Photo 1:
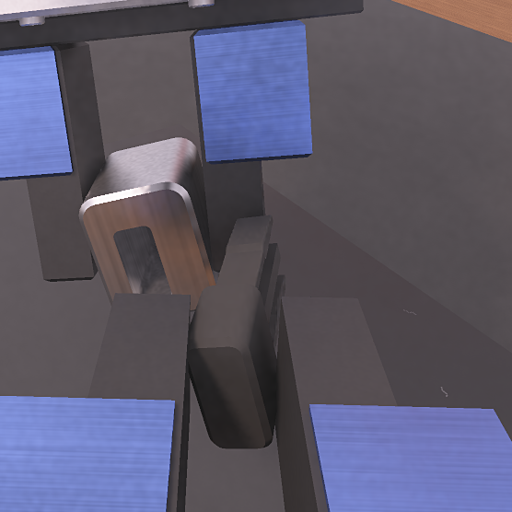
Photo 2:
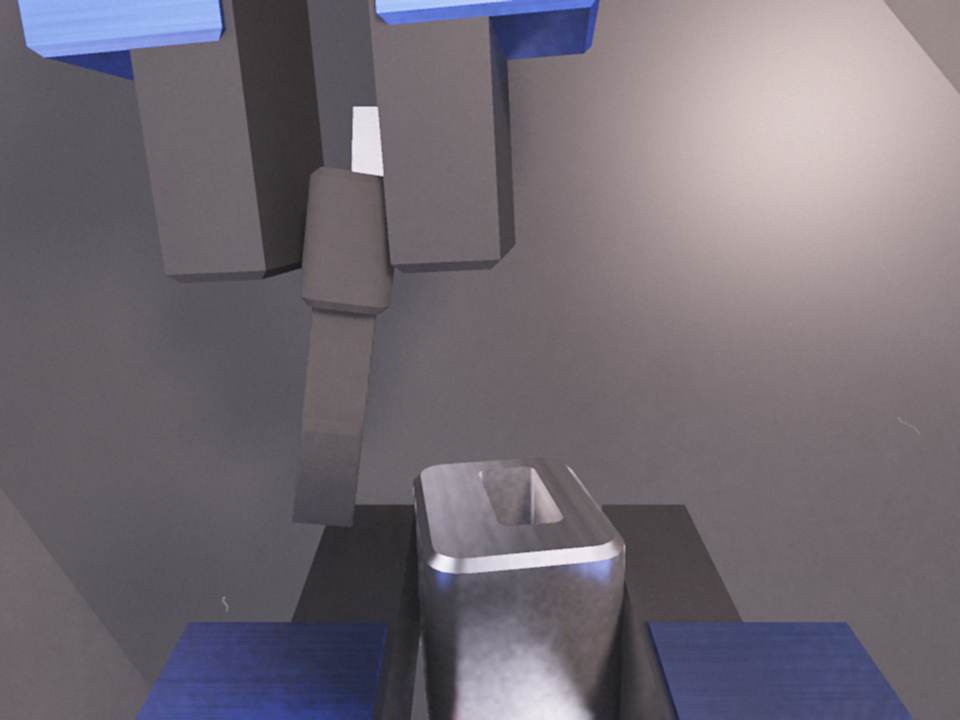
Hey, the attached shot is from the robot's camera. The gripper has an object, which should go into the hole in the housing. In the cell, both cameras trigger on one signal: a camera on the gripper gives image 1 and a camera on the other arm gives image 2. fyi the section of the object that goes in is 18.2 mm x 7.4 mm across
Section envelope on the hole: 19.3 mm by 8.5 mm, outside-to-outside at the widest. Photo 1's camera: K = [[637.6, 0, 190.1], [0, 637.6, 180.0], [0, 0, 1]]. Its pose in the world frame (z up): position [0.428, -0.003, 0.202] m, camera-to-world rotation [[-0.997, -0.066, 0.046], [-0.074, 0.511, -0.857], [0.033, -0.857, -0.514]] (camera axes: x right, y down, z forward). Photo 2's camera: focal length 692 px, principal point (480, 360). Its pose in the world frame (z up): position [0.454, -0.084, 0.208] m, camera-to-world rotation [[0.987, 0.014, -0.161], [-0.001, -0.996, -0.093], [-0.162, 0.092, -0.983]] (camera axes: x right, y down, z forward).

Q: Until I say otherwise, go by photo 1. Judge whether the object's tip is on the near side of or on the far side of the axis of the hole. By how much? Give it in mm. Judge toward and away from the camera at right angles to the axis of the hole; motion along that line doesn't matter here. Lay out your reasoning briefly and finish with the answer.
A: Photo 1: tip at (261, 250), hole at (143, 266)
Photo 2: tip at (327, 498), hole at (517, 493)
Let g be the gap along the axis, d the offset away from photo 1's camera, and s the offset to the right in photo 1
s ≈ 24.8 mm
In photo 1 it looks -9.4 mm out along the axis: 0.53 g + 0.83 d - 0.14 s = -9.4
In photo 2 it looks -0.7 mm out along the axis: 0.92 g + 0.4 d + 0.06 s = -0.7
Solving: g = 1.0 mm, d = -7.8 mm
Answer: 7.8 mm to the near side
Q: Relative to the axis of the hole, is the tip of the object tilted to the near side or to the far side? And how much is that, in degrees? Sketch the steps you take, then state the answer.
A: If it were straight, the object would be seen about 30° from end-on
It's seen about 33° from end-on
Its rear end leans 33 - 30 = 3° to the far side, so its tip points to the near side
Answer: 3 degrees to the near side
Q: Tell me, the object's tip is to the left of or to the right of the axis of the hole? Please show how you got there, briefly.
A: Tip at (261, 250), hole at (143, 266)
Gap along the axis ≈ 0.9 mm
Pushed straight in, it lands at (261, 248)
Its miss has a component of 115.9 px right
Scale that way ≈ 4.67 px/mm
Offset = 115.9 / 4.67 = 24.8 mm
Answer: Right
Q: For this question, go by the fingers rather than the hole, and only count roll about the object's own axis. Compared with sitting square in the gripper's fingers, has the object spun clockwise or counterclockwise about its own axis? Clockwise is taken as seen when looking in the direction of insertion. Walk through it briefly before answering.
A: Across its tip, its midline runs from (244, 252) to (279, 249)
Square in the fingers, that would run from (244, 248) to (279, 252)
So it's rolled about 15° counterclockwise
Answer: Counterclockwise
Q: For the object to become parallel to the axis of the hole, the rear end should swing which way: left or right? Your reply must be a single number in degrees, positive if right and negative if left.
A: 9
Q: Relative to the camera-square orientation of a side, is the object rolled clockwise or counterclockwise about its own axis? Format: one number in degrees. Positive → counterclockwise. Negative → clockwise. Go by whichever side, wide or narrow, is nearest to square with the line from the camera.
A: 23
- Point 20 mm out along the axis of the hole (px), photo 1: (128, 322)
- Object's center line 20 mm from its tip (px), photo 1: (248, 309)
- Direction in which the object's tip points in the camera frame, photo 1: [0.22, -0.44, 0.87]
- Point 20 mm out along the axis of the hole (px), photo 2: (516, 352)
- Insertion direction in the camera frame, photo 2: [0.02, 0.98, 0.22]
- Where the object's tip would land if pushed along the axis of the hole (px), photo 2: (328, 504)
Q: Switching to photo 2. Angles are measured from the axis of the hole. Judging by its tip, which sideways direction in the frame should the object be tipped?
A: Right
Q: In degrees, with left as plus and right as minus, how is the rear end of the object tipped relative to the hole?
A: -9°
